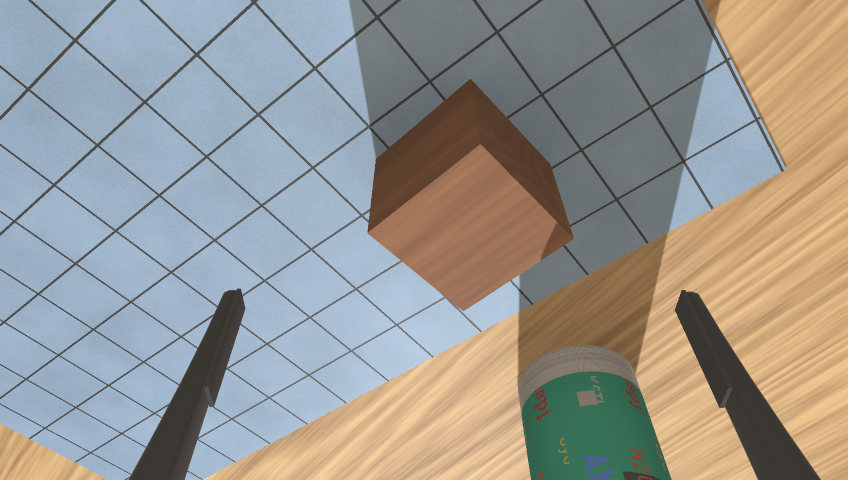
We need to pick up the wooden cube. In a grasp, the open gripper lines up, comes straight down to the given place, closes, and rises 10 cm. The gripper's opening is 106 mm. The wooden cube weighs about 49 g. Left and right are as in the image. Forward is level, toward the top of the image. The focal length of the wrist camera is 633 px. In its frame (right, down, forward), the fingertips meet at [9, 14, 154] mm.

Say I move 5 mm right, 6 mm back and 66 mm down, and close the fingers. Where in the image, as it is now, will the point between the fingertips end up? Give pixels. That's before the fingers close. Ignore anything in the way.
[464, 177]

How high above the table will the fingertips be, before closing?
12 mm

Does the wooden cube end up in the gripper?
Yes.

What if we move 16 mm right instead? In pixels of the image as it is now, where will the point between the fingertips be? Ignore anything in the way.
[526, 299]

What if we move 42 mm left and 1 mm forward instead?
[288, 296]
